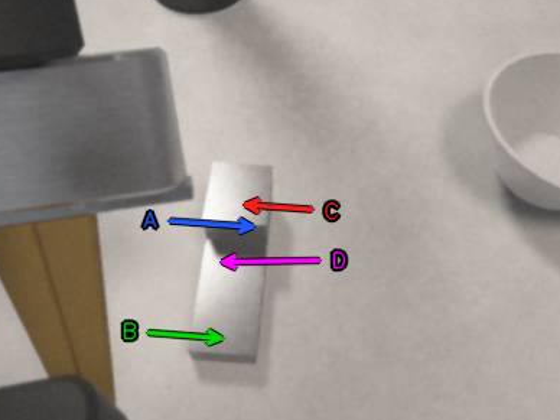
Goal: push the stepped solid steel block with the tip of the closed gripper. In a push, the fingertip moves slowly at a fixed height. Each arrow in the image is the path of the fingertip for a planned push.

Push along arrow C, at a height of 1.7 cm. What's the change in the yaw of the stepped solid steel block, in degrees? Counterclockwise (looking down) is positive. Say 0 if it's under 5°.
21

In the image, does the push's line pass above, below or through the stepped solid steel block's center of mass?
Above it

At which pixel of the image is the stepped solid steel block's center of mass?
(236, 245)

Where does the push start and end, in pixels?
From (311, 209) to (246, 204)
